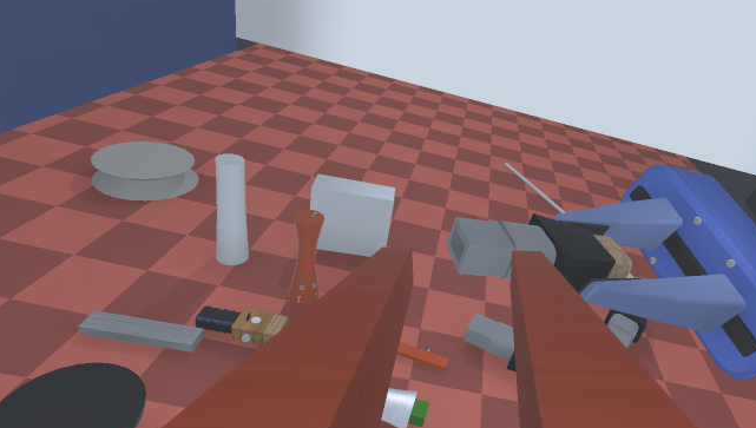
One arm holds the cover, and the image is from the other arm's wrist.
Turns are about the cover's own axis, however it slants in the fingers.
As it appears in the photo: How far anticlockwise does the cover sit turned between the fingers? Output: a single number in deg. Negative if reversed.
15
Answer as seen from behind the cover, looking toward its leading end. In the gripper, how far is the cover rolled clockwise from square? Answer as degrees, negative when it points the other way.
15
